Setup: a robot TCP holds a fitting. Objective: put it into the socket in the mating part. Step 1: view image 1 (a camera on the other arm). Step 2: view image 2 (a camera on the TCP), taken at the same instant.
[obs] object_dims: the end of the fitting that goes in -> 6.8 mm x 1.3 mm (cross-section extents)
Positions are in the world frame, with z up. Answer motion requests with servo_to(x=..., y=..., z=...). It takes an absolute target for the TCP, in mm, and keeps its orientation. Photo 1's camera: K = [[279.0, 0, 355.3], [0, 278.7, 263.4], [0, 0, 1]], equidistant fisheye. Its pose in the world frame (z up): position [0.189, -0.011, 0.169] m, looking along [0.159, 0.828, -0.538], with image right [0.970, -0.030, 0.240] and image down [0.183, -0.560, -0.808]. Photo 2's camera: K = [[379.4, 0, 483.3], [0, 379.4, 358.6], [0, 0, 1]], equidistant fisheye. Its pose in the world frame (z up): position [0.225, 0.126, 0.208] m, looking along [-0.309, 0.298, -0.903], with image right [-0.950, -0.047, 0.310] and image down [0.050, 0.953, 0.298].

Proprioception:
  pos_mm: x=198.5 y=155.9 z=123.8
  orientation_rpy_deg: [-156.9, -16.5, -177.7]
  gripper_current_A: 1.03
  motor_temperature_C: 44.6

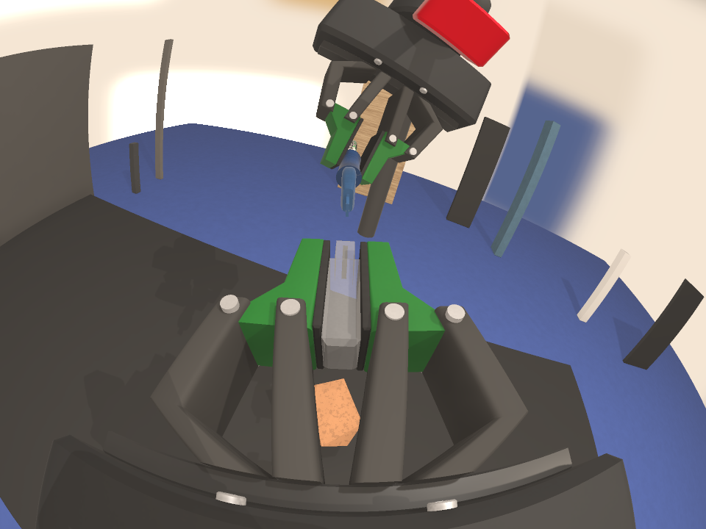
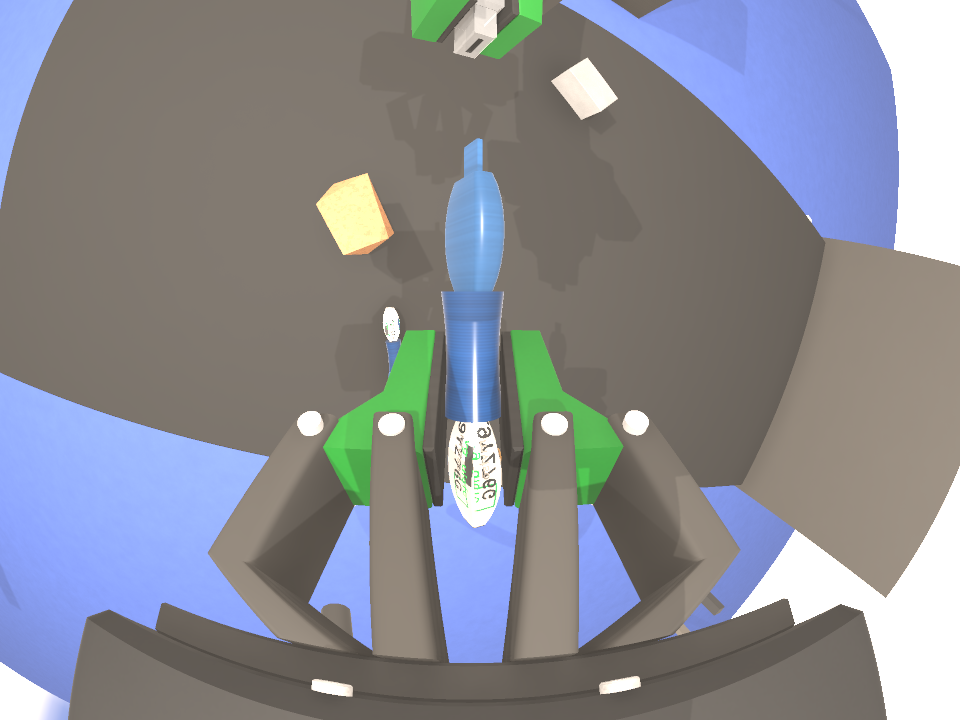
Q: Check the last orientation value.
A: [-156.9, -16.5, -177.7]
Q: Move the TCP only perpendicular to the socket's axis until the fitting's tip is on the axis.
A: servo_to(x=198.5, y=155.9, z=123.8)
